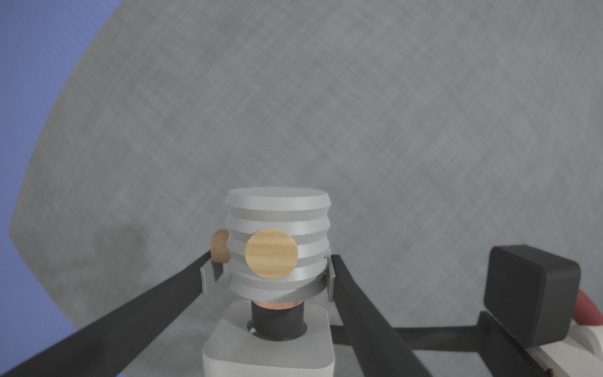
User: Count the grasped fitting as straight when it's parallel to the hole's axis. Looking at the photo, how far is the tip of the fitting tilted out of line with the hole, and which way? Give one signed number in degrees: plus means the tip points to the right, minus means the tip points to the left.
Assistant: 2°
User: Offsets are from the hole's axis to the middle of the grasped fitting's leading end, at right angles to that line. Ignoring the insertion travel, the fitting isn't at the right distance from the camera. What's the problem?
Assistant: It's too close to the camera.
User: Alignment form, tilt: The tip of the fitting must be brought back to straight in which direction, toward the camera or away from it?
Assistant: The tip must be brought back 5° toward the camera.
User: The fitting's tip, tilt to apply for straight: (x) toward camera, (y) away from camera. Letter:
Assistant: x
